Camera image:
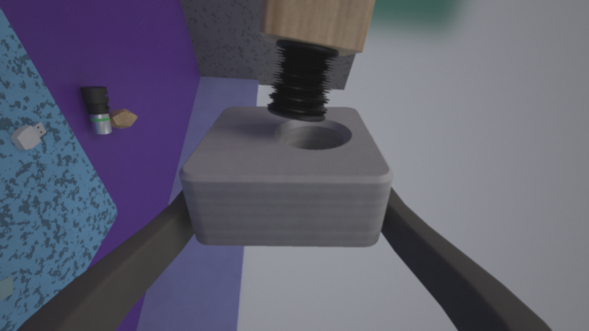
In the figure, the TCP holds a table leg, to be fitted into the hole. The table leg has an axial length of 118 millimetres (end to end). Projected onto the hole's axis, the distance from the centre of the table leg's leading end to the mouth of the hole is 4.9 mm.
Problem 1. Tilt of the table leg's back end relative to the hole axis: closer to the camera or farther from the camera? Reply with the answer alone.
farther

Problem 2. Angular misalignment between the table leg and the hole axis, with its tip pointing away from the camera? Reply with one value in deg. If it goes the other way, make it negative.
-11

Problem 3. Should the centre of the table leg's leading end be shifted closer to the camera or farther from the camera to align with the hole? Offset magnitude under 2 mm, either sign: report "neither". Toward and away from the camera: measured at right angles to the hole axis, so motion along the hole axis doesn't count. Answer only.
neither

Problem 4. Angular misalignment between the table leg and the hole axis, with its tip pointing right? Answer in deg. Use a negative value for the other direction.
-9
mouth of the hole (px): (313, 132)
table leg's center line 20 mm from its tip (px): (310, 31)
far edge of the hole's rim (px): (312, 120)
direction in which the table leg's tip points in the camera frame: [-0.17, 0.93, 0.34]
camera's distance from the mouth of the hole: 7.2 cm
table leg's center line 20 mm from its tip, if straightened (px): (296, 29)
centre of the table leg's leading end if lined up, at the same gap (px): (313, 114)
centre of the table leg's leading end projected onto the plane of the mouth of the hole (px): (296, 132)
